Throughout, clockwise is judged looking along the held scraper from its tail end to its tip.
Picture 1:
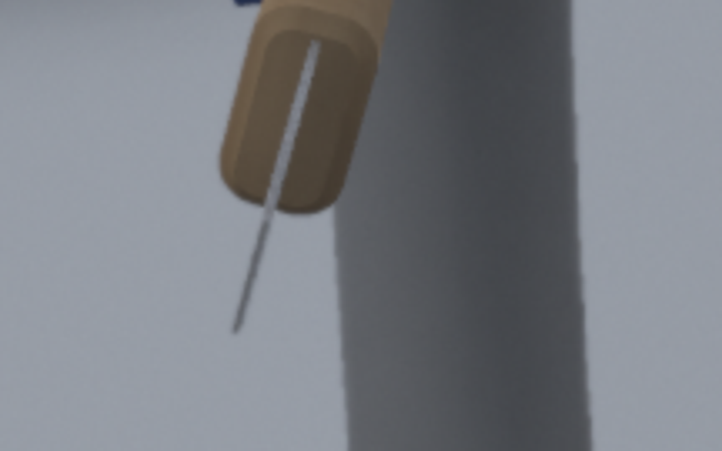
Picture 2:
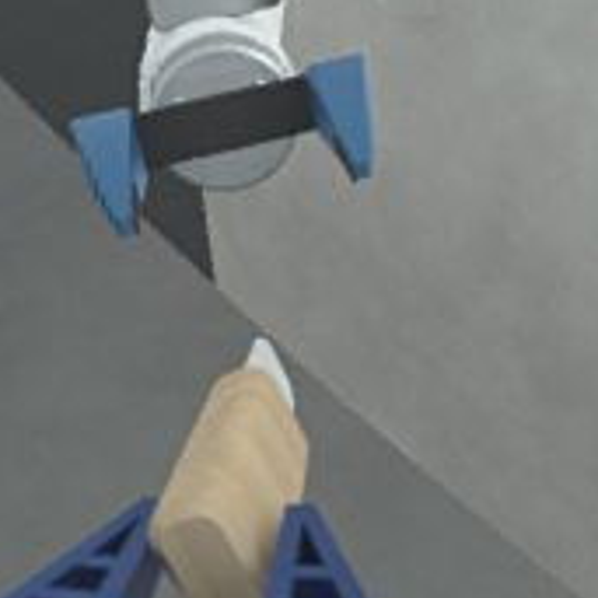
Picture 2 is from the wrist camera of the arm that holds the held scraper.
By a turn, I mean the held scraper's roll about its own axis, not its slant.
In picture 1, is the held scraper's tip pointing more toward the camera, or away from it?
toward
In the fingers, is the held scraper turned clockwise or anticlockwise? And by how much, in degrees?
anticlockwise, 25 degrees
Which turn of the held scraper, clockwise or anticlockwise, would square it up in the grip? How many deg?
clockwise, 25 degrees
